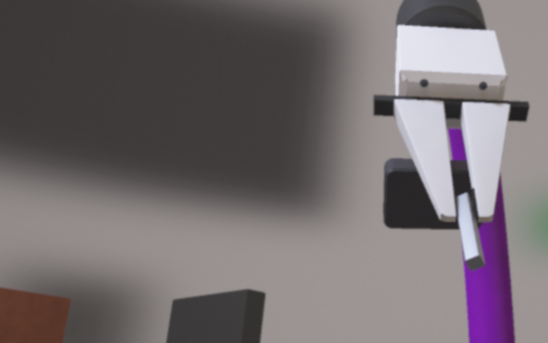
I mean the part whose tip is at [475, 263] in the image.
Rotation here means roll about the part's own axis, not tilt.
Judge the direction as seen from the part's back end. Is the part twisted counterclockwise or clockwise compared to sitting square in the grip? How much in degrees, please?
Clockwise, 29°
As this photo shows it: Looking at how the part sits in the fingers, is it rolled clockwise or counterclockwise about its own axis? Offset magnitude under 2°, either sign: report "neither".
Counterclockwise
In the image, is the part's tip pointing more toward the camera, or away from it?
Toward
